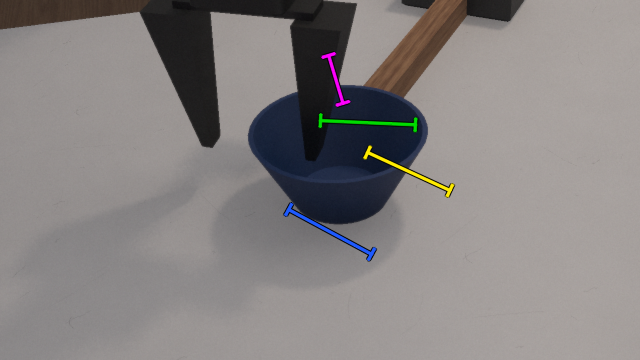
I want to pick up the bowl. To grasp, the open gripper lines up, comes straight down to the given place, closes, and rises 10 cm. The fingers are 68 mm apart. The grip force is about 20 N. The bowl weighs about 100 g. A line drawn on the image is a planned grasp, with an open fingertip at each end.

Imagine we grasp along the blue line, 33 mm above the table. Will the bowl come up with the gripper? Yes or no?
No

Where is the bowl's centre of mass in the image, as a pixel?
(339, 166)
